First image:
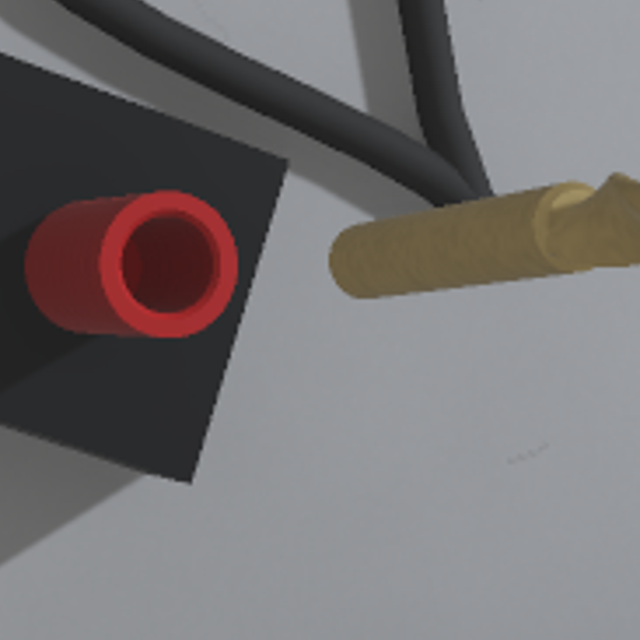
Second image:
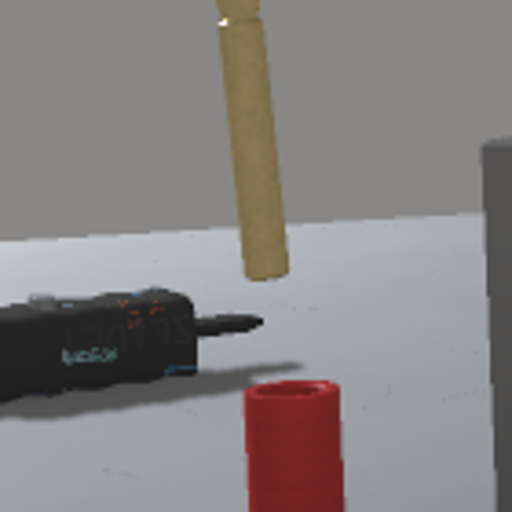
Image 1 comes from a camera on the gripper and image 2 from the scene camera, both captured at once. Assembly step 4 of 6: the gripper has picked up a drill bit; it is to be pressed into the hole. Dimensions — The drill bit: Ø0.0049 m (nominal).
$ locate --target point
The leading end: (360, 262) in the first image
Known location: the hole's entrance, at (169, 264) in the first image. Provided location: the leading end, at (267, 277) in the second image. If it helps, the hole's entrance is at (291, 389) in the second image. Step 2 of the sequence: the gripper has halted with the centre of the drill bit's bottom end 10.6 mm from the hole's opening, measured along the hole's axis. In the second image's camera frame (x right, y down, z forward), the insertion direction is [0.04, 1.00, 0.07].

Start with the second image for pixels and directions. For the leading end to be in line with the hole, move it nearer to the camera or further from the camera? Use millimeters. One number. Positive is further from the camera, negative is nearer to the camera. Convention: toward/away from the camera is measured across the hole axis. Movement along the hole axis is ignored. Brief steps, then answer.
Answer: The second image: leading end at (267, 277), hole at (291, 389)
The first image: leading end at (360, 262), hole at (169, 264)
Let g be the gap along the axis, d the offset away from the second image's camera, and s the offset to the right in the second image
s ≈ -1.9 mm
In the second image it looks 12.1 mm out along the axis: 0.98 g + 0.19 d = 12.1
In the first image it looks 12.4 mm out along the axis: 0.34 g + 0.92 d - 0.21 s = 12.4
Solving: g = 10.6 mm, d = 9.1 mm
So: -9.1

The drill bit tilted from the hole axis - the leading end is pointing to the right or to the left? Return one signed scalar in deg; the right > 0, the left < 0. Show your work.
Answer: Leading end at (267, 277)
20 mm back along its center line: (247, 94)
If it were straight, that would be at (258, 93)
The difference has a component of 10.6 px to the left
At about 9.45 px/mm, that's 10.6 / 9.45 = 1.1 mm
Its back end leans asin(1.1 / 20) = 3° that way, so its leading end points to the right
So: 3
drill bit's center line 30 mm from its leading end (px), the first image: (597, 223)
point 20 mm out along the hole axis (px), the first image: (281, 261)
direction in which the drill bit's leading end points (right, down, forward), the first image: [-0.28, 0.09, 0.96]
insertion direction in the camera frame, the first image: [-0.28, 0.04, 0.96]
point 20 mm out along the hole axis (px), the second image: (282, 199)
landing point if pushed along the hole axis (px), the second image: (272, 374)
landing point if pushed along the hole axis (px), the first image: (297, 263)
